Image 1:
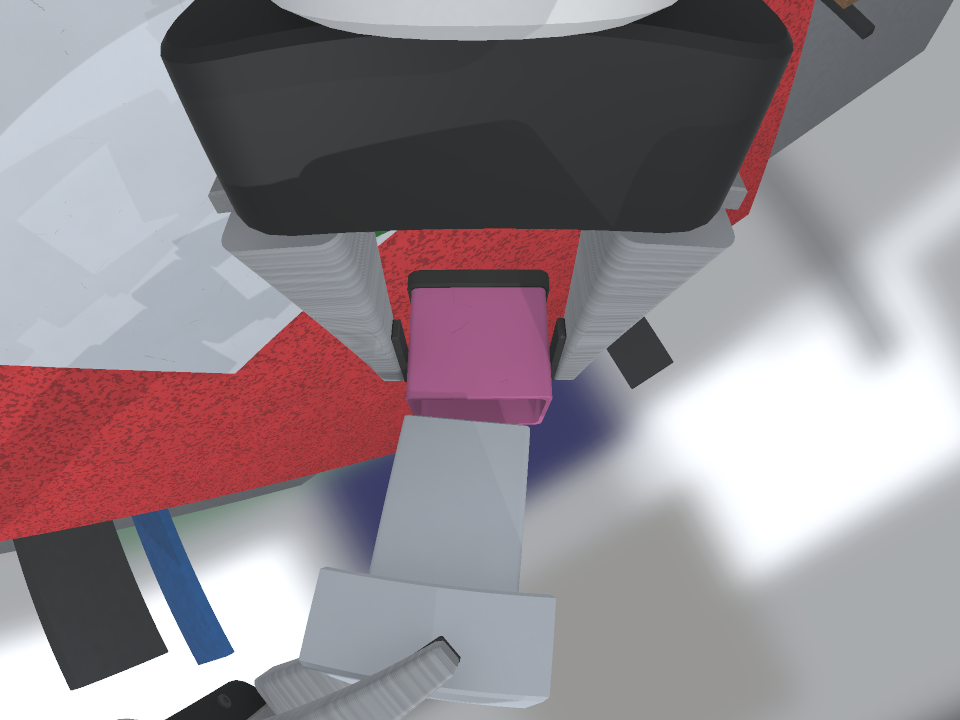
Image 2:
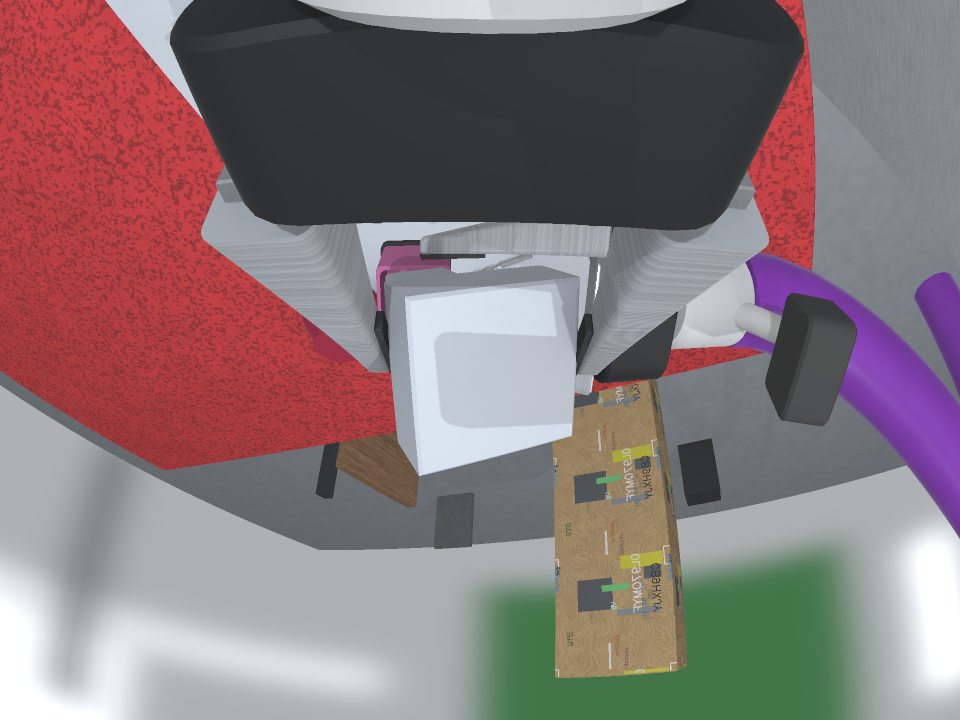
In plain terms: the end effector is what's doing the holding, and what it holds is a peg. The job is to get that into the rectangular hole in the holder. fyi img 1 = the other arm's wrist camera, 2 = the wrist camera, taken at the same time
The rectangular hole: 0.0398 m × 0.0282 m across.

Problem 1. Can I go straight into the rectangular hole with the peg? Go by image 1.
Not yet. Tilt the peg's tail end 7° right and 19° farther from the camera, pivoting on its tip. Move the peg 3.6 mm right and 1.7 mm farther from the camera. Then push it straight in.

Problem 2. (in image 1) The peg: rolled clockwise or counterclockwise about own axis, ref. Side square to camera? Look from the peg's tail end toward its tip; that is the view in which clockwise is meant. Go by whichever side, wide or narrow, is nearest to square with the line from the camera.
Counterclockwise

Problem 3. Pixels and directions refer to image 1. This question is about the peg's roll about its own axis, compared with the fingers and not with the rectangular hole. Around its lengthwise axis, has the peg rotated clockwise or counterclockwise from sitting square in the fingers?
Counterclockwise
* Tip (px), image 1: [467, 441]
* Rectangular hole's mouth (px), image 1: [479, 412]
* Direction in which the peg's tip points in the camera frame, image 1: [0.11, -0.75, 0.65]
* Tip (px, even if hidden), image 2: [417, 314]
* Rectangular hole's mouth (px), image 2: [414, 314]
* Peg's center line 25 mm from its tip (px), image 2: [438, 329]
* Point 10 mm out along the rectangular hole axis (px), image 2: [413, 322]
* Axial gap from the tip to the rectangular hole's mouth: 9.6 mm
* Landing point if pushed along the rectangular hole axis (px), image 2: [418, 306]
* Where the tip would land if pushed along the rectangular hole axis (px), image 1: [467, 411]

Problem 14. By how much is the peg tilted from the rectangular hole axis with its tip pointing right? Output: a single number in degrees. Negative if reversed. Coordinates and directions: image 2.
-18

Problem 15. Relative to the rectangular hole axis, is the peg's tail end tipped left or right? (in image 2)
Right
